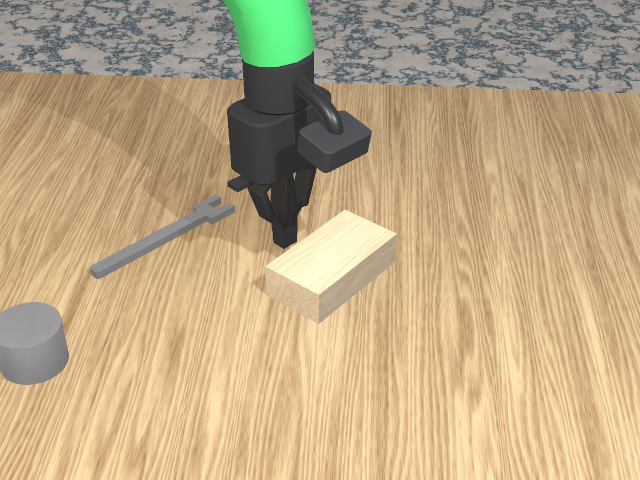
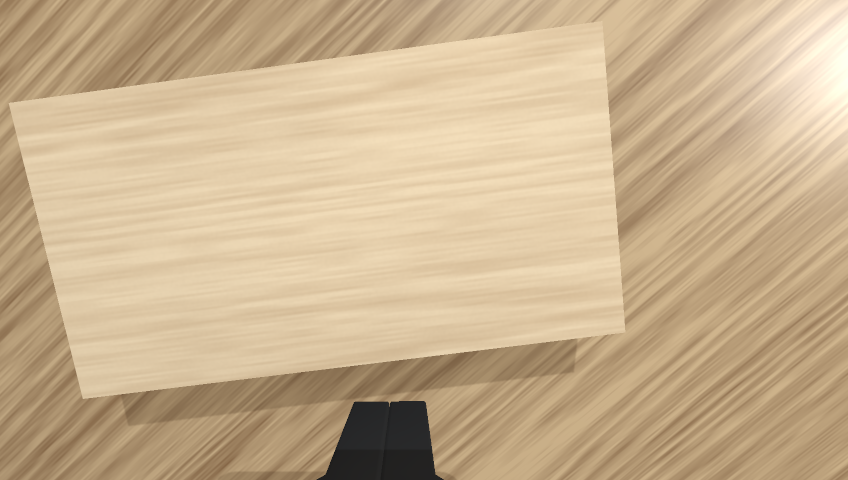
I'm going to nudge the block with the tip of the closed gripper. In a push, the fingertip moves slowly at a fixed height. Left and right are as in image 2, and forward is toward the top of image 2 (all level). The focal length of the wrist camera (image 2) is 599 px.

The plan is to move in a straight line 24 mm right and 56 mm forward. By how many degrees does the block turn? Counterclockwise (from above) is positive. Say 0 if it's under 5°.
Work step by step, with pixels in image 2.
The push goes from (390, 430) to (491, 207).
In image 2, it goes mostly up.
The center of mass is at (339, 210).
The push's line passes right of the center of mass.
Pushing up, right of the center of mass, turns it counterclockwise.
Answer: 31

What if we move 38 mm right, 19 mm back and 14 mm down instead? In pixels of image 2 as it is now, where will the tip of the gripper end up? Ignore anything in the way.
(531, 466)
